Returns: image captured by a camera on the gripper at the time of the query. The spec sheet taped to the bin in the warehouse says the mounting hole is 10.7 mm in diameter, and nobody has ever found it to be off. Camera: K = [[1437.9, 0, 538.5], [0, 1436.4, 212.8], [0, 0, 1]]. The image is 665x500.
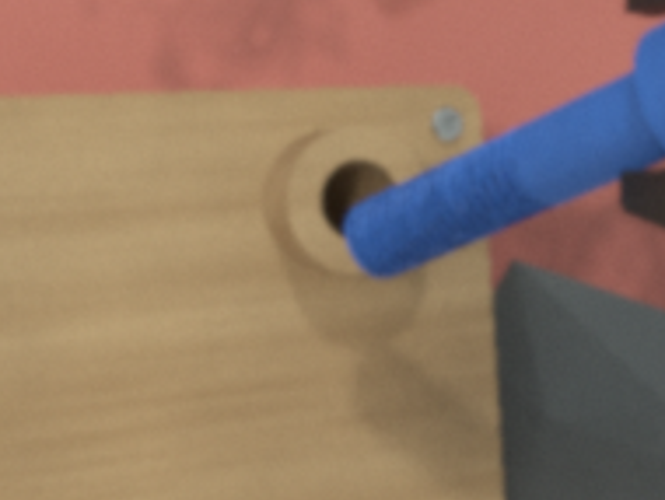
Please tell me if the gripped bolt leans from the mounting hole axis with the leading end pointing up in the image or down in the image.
Down
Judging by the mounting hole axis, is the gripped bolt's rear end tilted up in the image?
Yes
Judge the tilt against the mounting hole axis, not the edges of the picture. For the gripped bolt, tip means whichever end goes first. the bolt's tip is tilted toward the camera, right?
yes
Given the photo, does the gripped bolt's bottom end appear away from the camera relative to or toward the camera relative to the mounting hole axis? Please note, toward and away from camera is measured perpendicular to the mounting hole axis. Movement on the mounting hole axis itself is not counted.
Toward
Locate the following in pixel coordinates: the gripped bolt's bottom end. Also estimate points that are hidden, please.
[375, 241]
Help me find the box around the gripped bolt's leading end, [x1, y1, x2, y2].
[343, 203, 405, 278]
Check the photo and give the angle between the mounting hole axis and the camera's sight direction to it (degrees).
19.2 degrees
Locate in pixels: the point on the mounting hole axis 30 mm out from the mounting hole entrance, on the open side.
[451, 197]
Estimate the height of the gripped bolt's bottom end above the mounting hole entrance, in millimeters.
10.3 mm
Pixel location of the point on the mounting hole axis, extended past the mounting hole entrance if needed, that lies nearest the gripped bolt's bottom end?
[388, 199]
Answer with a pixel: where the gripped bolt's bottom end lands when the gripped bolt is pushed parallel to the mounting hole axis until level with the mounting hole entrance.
[347, 239]
